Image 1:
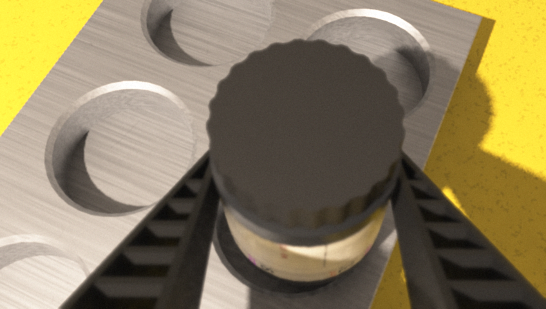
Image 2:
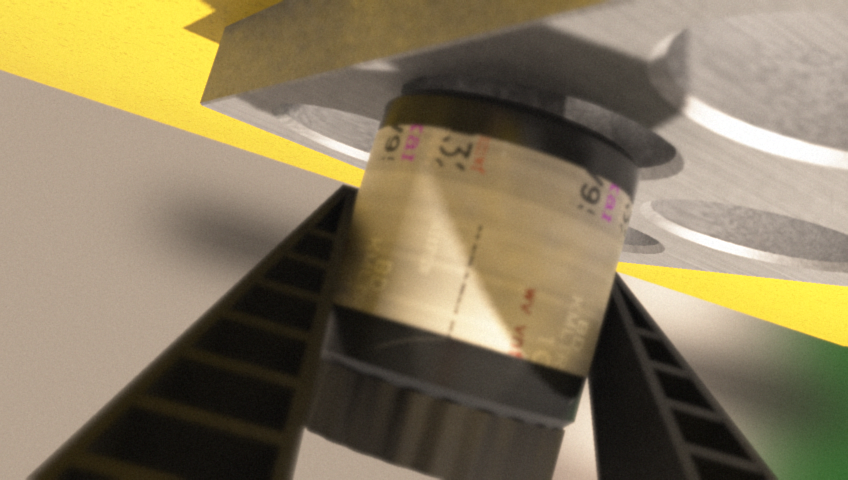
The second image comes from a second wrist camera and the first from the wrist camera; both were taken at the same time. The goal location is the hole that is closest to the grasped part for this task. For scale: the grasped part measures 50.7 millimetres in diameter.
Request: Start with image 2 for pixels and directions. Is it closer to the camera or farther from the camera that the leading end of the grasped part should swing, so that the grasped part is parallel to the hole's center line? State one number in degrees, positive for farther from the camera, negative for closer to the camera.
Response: 0

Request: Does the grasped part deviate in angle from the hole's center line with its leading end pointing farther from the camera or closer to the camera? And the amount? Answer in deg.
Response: 0°

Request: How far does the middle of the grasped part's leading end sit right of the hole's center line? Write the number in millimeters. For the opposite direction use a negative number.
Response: -4.5

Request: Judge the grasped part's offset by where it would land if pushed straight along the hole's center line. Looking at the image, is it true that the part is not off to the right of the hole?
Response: Yes
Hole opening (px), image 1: (290,216)
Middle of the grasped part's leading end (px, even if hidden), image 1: (304,212)
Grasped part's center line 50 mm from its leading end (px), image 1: (305,143)
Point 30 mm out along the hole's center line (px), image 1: (289,179)
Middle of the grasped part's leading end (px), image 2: (513,136)
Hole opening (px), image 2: (539,132)
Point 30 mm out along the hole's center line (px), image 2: (496,281)
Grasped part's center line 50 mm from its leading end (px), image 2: (440,388)
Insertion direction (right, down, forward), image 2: [0.28, -0.95, 0.11]
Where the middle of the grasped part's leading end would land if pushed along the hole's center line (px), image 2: (516,126)
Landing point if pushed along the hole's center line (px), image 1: (304,214)

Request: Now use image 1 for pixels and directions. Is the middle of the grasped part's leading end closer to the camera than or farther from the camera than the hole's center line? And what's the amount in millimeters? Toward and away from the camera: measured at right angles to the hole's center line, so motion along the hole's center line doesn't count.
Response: Farther, 0.4 mm
